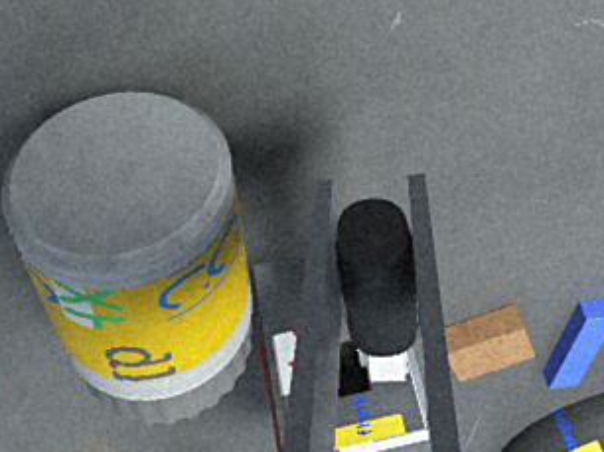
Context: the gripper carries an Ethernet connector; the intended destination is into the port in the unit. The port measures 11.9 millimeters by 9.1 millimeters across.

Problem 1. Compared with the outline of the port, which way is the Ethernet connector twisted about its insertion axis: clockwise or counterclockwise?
It's twisted clockwise.
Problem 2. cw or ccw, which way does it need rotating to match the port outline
ccw
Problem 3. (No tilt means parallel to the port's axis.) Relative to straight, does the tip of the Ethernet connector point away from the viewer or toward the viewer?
away
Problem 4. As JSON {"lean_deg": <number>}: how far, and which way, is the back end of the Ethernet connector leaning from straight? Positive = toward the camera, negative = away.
{"lean_deg": 3}
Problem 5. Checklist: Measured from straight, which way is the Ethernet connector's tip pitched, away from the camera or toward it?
The tip is pitched 3° away from the camera.
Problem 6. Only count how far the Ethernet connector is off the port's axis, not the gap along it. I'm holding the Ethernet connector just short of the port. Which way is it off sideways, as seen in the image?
Right.
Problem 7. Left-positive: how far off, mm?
-8.4 mm
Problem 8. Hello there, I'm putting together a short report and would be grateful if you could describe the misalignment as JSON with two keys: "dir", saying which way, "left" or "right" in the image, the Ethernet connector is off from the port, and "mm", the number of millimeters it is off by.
{"dir": "right", "mm": 8.4}
